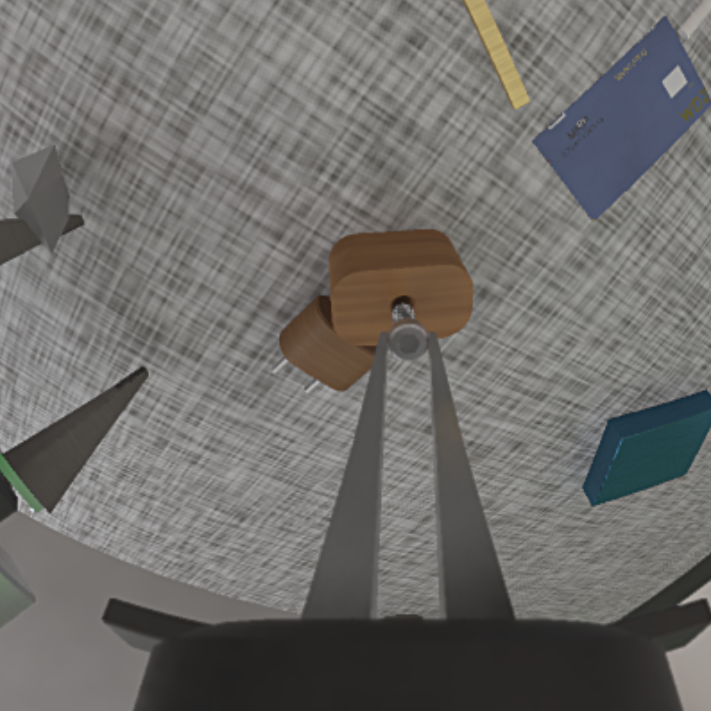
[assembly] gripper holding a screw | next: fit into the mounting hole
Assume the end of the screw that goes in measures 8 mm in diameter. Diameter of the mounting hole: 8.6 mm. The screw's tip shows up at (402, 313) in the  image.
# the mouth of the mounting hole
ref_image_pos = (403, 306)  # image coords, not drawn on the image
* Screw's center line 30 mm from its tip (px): (407, 337)
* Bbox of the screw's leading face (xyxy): [392, 303, 413, 323]
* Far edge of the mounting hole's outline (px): (405, 315)
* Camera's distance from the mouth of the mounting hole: 19.8 cm
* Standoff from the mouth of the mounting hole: 4.7 mm
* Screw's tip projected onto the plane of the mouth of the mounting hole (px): (400, 306)
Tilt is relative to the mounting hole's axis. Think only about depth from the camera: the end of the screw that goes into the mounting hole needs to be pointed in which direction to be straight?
Toward the camera
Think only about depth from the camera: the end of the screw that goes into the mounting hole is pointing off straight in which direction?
Away from the camera
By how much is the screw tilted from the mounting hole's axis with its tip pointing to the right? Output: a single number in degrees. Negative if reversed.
1
